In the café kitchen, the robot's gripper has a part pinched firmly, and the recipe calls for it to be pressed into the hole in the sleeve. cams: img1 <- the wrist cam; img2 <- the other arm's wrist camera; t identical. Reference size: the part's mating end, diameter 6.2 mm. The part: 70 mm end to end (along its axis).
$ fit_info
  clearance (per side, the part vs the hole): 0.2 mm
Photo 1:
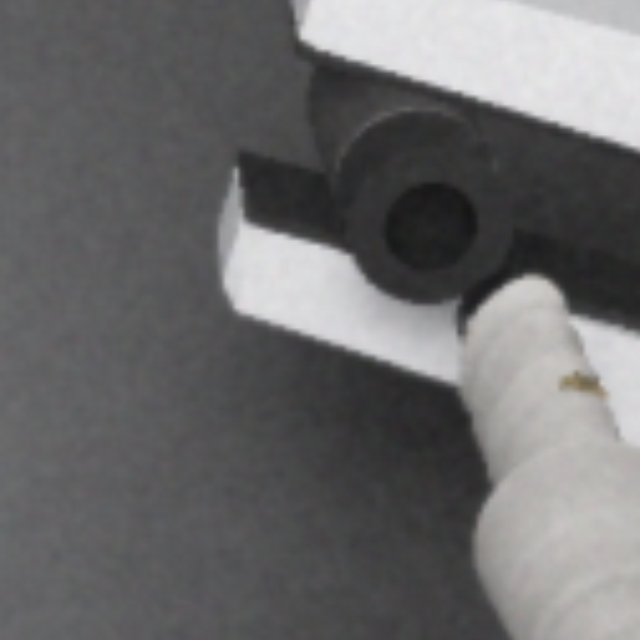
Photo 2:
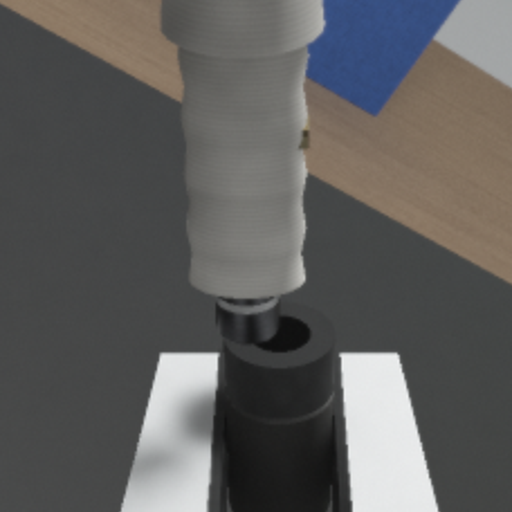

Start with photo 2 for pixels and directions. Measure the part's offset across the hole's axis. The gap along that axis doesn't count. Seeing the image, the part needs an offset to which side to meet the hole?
The right

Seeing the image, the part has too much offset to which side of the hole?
The left

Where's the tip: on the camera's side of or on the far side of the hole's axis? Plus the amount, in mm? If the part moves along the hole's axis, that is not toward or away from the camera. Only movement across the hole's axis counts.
Camera's side, 5.2 mm
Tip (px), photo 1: (499, 315)
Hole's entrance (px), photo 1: (430, 227)
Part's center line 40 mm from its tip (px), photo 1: (617, 618)
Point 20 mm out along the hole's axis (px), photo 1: (479, 357)
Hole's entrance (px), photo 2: (279, 333)
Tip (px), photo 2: (247, 326)
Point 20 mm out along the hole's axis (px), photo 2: (279, 162)
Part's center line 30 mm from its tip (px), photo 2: (242, 35)
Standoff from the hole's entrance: 4.7 mm
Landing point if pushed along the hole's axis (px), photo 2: (248, 364)
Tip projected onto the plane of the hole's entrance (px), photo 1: (487, 285)

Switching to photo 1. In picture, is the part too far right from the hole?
Yes

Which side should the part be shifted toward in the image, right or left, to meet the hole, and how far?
Left, 2.2 mm
